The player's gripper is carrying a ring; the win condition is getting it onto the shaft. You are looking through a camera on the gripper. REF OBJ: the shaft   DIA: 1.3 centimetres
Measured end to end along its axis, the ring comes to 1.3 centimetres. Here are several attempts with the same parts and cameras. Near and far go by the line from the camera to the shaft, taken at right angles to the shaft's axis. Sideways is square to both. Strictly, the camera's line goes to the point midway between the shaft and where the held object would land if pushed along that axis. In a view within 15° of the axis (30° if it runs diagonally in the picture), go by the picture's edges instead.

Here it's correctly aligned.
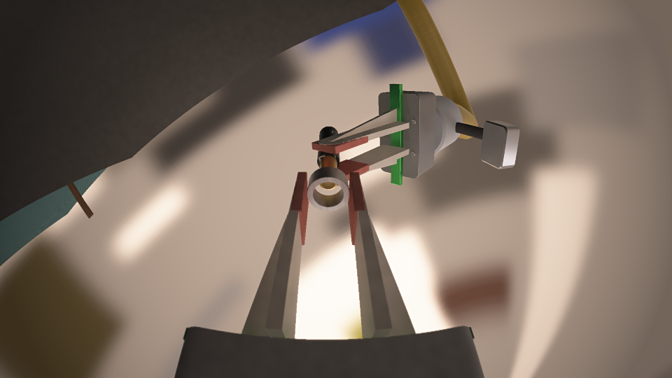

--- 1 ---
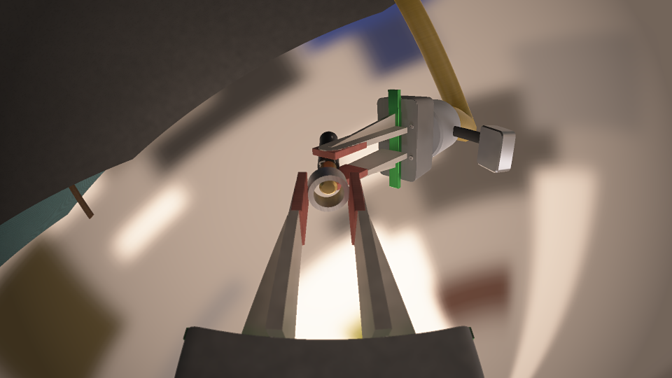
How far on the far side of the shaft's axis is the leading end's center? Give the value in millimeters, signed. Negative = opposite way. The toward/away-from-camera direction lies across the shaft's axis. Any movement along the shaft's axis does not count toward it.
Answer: -6.0
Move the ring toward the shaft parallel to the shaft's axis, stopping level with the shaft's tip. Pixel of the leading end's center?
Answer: [327, 181]

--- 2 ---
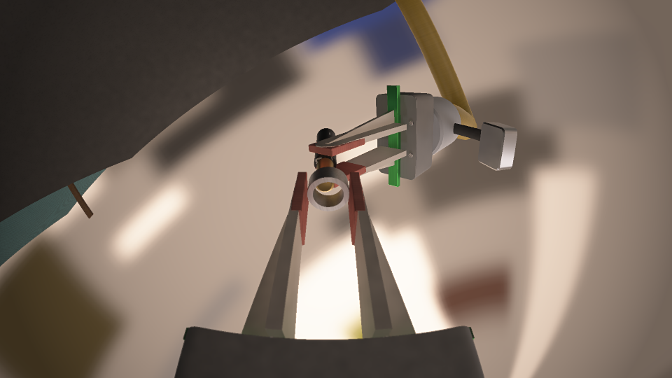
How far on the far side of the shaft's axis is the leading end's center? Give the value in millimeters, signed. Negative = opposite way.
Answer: -2.0
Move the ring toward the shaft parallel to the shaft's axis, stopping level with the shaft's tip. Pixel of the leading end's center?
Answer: [328, 183]

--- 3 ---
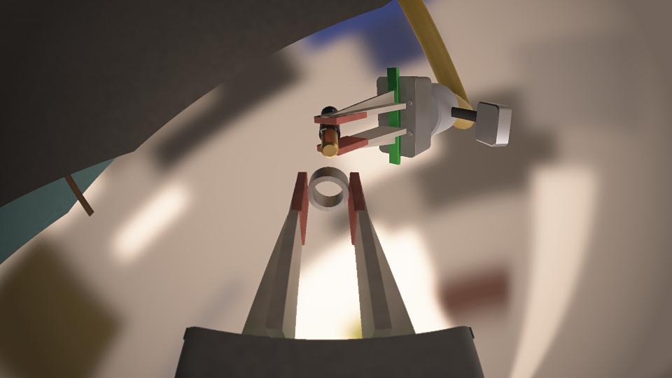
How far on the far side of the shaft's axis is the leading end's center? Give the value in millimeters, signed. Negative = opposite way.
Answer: 14.3
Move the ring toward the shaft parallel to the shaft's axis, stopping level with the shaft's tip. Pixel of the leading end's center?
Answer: [329, 167]

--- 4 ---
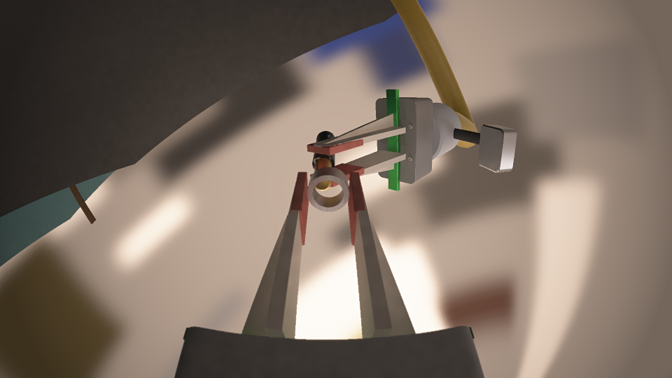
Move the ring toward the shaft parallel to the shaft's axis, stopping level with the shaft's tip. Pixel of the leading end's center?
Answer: [328, 184]

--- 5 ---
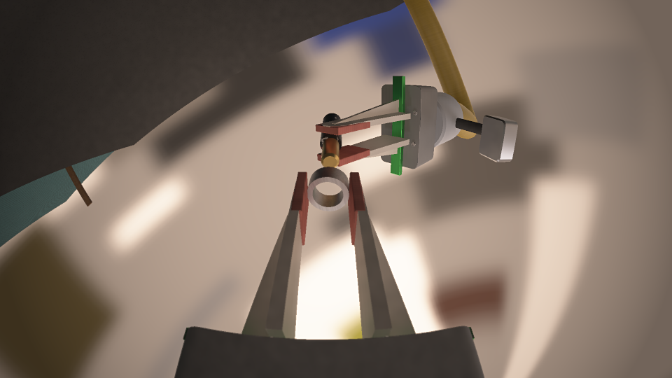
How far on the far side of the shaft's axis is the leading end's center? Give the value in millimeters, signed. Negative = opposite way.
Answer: 9.6
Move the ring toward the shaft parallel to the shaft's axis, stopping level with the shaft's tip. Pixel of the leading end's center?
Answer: [329, 173]

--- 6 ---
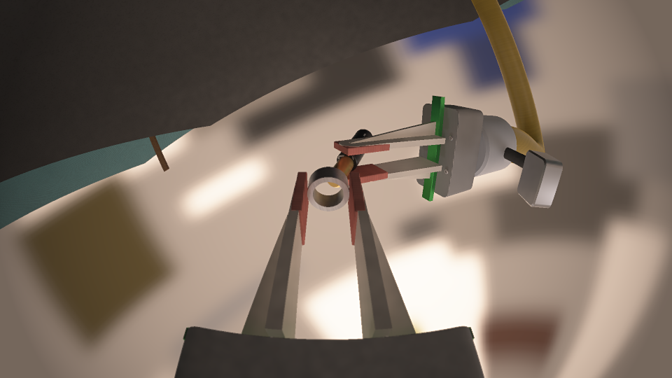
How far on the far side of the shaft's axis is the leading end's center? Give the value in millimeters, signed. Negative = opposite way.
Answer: -4.8
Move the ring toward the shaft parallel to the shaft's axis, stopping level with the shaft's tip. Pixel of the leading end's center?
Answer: [334, 175]

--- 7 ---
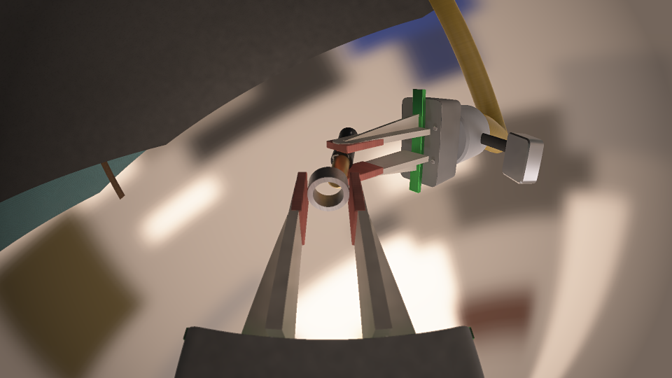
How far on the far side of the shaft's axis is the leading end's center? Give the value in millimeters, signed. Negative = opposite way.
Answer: 1.4
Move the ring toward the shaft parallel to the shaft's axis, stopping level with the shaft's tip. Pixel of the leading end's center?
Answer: [329, 181]
